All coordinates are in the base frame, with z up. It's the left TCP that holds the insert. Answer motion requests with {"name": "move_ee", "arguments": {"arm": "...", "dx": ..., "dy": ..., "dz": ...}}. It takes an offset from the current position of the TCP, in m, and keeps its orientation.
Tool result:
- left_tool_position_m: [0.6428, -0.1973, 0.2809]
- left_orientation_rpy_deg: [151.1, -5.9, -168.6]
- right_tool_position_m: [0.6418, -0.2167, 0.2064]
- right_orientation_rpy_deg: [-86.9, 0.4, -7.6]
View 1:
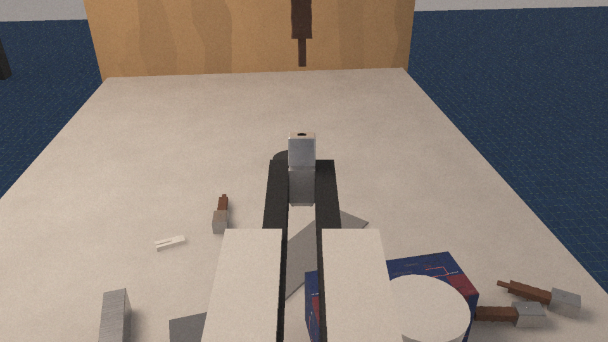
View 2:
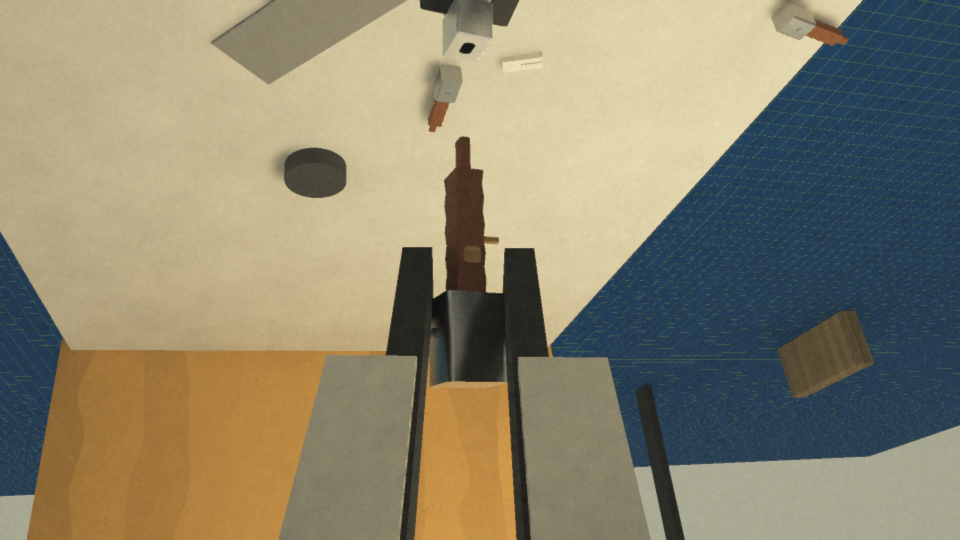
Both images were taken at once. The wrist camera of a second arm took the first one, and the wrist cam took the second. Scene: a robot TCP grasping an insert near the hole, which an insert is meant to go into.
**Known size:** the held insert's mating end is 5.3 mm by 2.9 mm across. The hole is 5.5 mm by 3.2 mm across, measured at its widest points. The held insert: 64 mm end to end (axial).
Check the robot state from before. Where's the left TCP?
[0.6428, -0.1973, 0.2809]

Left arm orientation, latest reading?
[151.1, -5.9, -168.6]
